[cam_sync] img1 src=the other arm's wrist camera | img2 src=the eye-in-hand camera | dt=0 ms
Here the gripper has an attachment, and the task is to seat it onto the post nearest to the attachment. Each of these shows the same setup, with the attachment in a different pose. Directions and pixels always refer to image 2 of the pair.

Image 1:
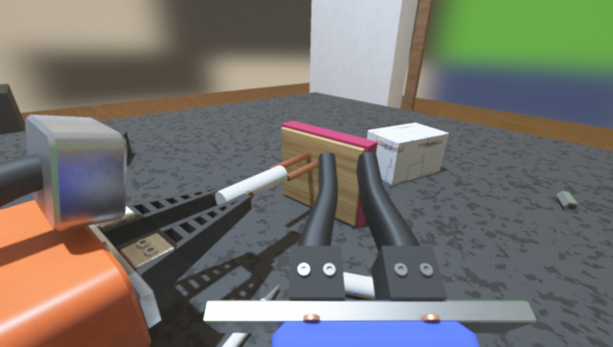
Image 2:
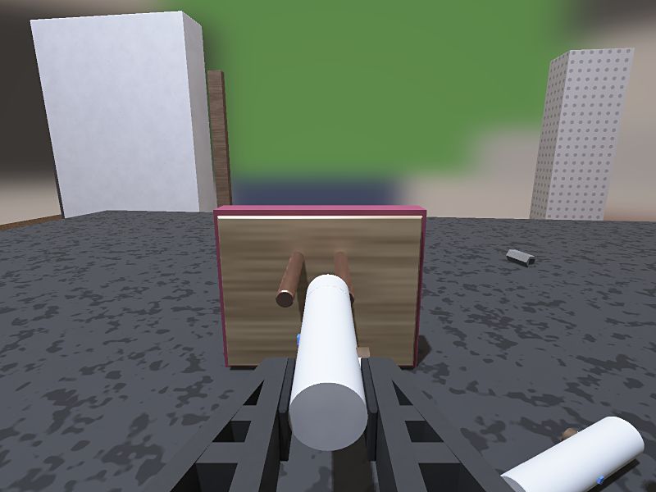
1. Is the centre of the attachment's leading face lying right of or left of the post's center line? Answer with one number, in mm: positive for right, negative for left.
-5.5
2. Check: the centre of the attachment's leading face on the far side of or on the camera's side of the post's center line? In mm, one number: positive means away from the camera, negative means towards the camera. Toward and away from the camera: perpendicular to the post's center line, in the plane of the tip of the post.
-2.4
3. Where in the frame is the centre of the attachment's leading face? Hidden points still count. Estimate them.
[327, 294]
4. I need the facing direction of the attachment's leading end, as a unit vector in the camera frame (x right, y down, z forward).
[0.00, -0.24, 0.97]
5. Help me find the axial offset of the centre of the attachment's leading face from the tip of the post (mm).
0.7 mm

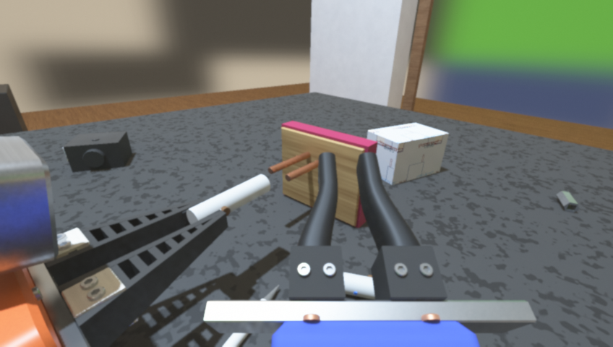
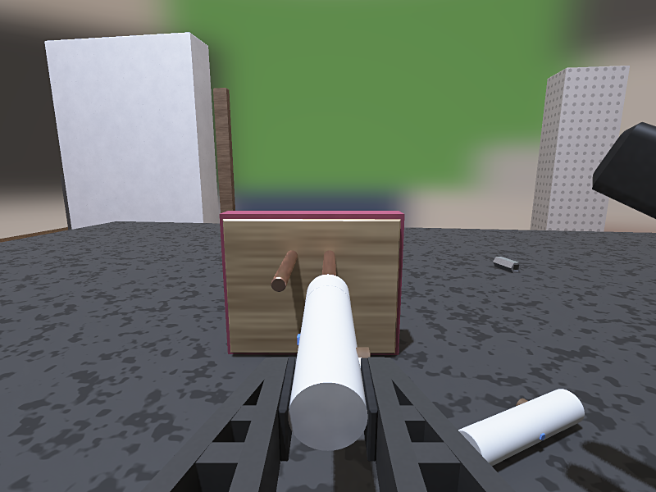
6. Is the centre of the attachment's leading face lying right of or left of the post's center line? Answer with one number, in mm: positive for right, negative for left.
-0.3
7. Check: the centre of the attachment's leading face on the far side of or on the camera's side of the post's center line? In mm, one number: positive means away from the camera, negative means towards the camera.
-4.7
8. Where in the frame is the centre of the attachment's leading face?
[327, 294]
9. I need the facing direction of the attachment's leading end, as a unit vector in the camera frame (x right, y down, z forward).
[0.00, -0.24, 0.97]
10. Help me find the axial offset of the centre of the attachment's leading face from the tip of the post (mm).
24.3 mm
